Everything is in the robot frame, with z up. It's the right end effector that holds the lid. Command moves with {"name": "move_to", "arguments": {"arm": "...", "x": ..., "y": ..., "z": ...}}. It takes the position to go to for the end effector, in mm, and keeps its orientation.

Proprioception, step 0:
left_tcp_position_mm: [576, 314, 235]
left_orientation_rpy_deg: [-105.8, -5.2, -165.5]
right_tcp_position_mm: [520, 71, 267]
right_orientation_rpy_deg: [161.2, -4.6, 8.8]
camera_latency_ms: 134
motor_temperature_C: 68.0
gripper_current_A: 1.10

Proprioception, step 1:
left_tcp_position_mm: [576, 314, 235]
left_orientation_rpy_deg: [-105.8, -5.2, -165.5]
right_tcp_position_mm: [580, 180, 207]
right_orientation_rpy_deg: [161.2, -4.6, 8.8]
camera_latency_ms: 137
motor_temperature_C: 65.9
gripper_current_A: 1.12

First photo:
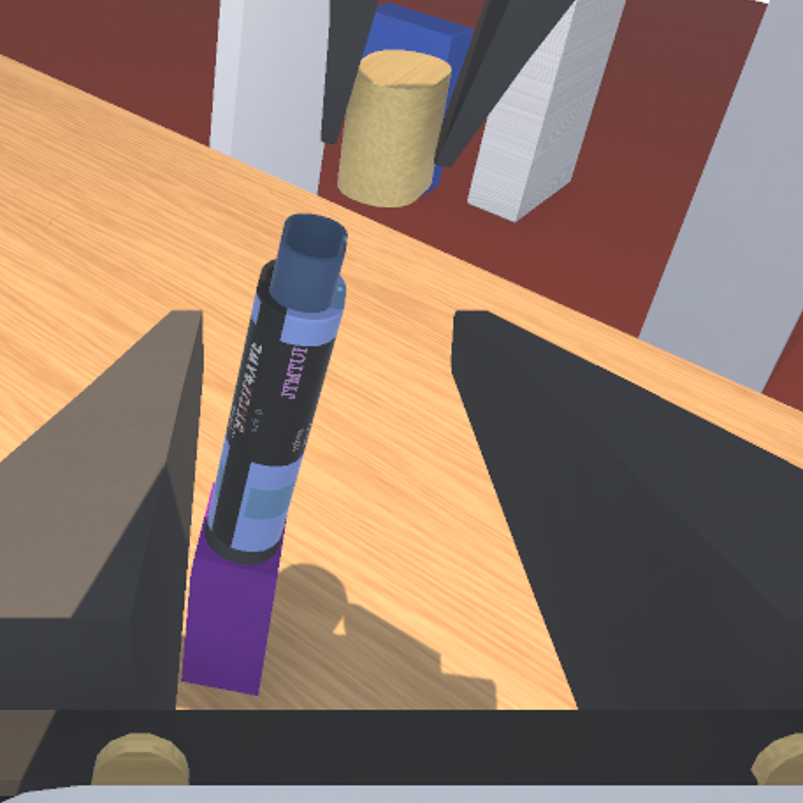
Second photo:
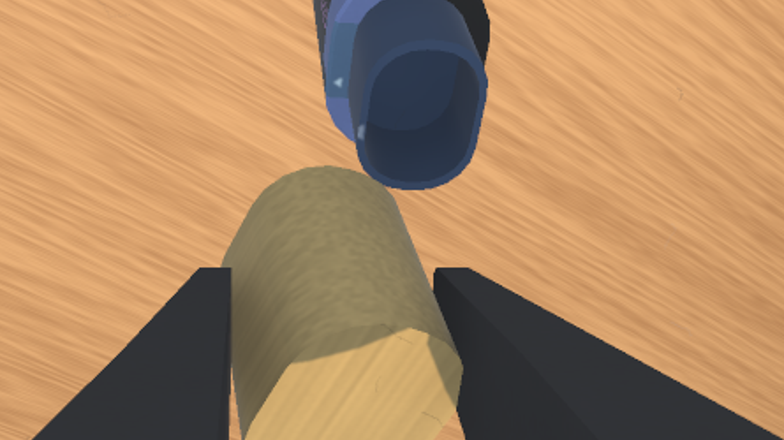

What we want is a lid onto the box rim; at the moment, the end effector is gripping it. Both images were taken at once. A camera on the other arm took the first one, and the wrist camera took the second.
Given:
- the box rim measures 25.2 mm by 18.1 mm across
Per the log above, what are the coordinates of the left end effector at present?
[576, 314, 235]

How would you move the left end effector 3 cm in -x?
{"name": "move_to", "arguments": {"arm": "left", "x": 546, "y": 314, "z": 235}}

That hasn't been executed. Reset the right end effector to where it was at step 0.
{"name": "move_to", "arguments": {"arm": "right", "x": 520, "y": 71, "z": 267}}
